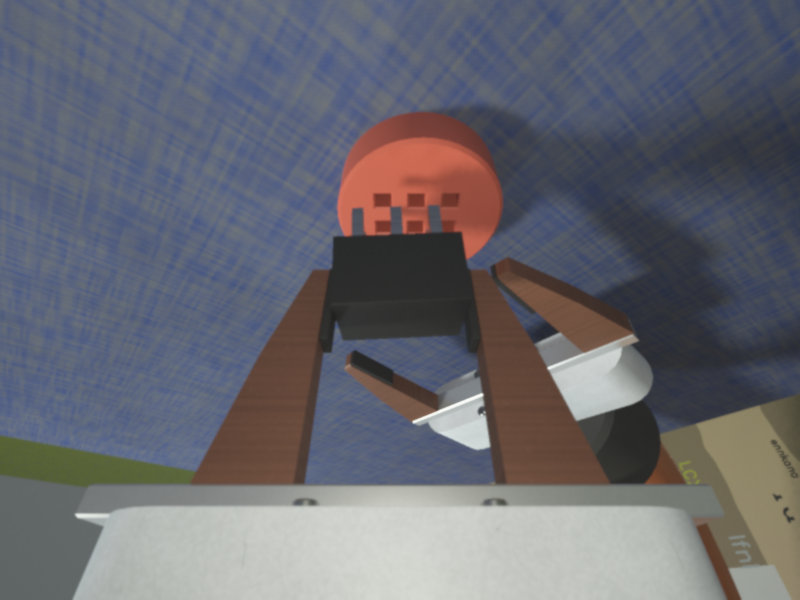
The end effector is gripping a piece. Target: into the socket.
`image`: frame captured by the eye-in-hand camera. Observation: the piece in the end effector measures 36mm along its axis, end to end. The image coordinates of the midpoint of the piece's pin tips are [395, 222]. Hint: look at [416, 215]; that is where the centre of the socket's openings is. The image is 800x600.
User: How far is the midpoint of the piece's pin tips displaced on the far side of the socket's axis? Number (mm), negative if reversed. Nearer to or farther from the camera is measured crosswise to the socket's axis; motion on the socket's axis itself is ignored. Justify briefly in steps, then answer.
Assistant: Leading end at [395, 222], socket at [416, 215]
Gap along the axis ≈ 12.7 mm
Pushed straight in, it lands at [396, 199]
Its miss has a component of 15.9 px closer to the camera
Scale that way ≈ 2.29 px/mm
Offset = 15.9 / 2.29 = 6.9 mm
Answer: -6.9
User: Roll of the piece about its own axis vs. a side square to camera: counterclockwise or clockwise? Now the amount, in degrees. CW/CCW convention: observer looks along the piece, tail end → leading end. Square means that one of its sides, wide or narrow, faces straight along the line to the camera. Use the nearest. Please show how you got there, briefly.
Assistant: Across its leading end, its midline runs from [354, 223] to [437, 220]
Square to the camera, that would run from [354, 224] to [437, 219]
So it's rolled about 2° clockwise
Answer: Clockwise, 2 degrees
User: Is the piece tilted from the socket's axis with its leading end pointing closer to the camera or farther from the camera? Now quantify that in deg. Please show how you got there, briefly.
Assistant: If it were straight, the piece would be seen about 39° from end-on
It's seen about 51° from end-on
Its tail end leans 51 - 39 = 12° farther from the camera, so its leading end points closer to the camera
Answer: Closer, 12 degrees
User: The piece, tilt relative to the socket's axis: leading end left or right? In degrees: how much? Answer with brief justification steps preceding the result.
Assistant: Leading end at [395, 222]
30 mm back along its center line: [400, 301]
If it were straight, that would be at [395, 289]
The difference has a component of 4.8 px right
At about 3.45 px/mm, that's 4.8 / 3.45 = 1.4 mm
Its tail end leans asin(1.4 / 30) = 3° that way, so its leading end points left
Answer: Left, 3 degrees
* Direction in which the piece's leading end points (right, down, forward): [-0.05, -0.88, 0.47]
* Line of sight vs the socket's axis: 38 degrees
